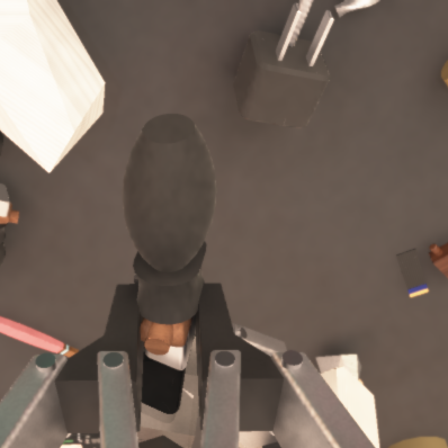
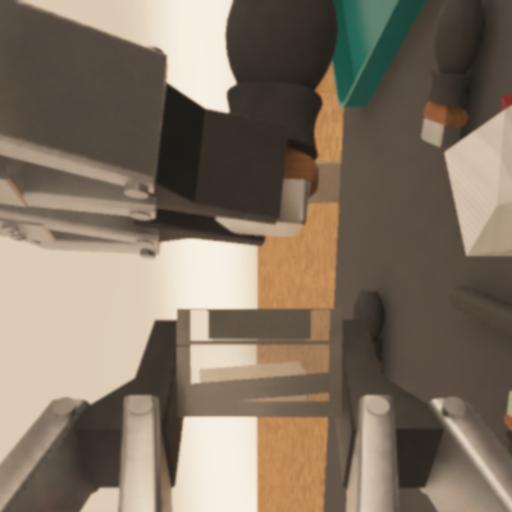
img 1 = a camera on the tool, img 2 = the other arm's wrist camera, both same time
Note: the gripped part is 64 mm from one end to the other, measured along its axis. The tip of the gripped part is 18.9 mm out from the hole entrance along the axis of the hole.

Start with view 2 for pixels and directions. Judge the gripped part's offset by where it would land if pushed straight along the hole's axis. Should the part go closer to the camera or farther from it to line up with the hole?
Farther
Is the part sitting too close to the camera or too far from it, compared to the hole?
Too close
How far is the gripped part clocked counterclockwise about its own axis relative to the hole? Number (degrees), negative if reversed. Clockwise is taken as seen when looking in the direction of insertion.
-5
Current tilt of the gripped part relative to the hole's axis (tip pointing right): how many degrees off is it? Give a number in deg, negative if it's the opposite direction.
-6
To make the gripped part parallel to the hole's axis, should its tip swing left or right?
right
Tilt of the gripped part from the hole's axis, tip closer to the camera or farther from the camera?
closer
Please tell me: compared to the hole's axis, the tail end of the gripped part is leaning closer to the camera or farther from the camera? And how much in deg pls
8 deg farther
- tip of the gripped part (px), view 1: [171, 340]
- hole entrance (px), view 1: [158, 376]
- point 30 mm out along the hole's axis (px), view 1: [169, 316]
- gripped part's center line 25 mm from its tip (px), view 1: [170, 274]
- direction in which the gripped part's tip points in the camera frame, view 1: [0.00, 0.72, 0.70]
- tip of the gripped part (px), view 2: [261, 228]
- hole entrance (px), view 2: [259, 309]
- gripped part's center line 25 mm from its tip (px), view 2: [271, 125]
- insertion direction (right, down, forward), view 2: [0.00, 1.00, 0.06]
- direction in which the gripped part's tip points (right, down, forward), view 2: [-0.10, 0.99, -0.08]
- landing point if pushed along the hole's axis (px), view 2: [261, 309]
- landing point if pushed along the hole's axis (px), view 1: [164, 376]
